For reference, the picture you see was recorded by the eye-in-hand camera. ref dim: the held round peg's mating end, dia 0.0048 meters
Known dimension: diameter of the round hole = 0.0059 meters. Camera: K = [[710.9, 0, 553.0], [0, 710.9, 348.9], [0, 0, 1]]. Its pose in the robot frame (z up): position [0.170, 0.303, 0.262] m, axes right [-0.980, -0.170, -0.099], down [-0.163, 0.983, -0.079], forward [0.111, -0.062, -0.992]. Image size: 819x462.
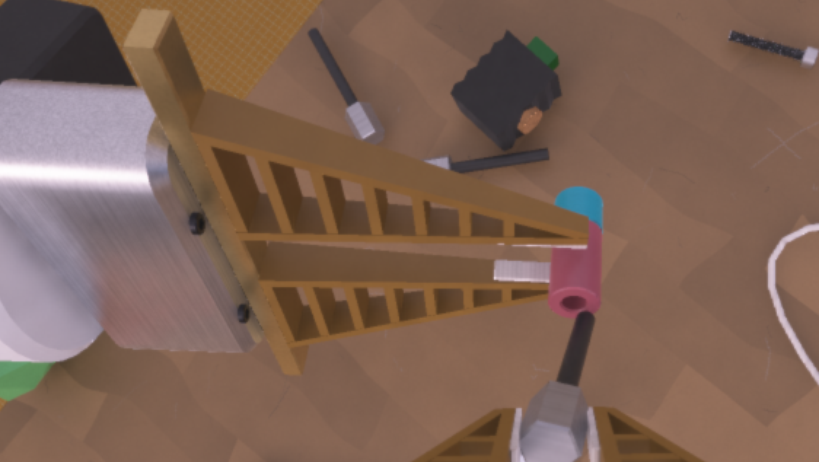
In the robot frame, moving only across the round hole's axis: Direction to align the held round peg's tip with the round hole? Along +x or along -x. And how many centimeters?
0.28 cm +x
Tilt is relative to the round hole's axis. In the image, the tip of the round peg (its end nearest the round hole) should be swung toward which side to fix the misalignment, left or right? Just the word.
left
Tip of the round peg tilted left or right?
Right
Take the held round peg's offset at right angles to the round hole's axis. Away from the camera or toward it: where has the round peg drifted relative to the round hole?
Away from it
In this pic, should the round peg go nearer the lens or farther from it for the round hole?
Nearer
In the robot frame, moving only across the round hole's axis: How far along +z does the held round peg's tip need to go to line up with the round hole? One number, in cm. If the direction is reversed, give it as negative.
0.37
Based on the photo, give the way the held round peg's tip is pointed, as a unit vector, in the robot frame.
[0.01, -0.53, -0.85]
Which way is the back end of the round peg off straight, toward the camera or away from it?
Toward the camera, by 30°.
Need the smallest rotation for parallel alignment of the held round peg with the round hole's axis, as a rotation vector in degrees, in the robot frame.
[-30, -7, 4]
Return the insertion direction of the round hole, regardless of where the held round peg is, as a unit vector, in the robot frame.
[0.15, -0.87, -0.47]
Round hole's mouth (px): (574, 304)
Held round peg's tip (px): (585, 319)
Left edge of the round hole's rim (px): (561, 303)
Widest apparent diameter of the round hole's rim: 25 px
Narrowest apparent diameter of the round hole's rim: 14 px
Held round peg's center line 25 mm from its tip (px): (571, 369)
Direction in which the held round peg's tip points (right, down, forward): [0.16, -0.46, 0.88]
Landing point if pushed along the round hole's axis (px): (585, 314)
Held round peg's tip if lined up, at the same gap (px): (574, 309)
